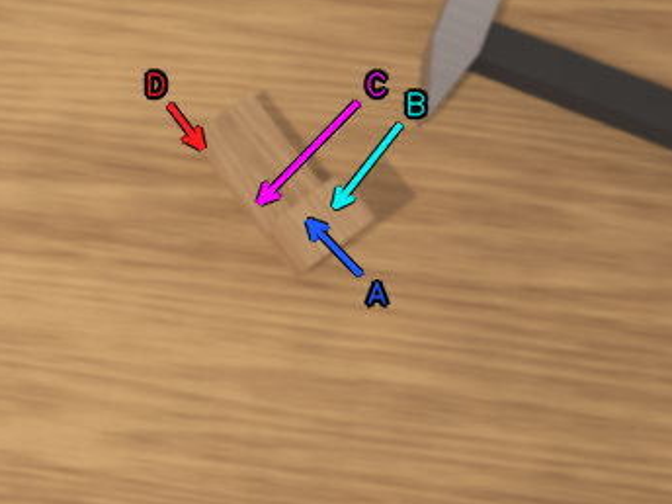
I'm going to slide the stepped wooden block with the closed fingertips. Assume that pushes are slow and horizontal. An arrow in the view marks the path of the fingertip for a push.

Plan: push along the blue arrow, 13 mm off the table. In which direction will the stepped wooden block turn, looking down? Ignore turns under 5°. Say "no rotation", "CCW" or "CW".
no rotation
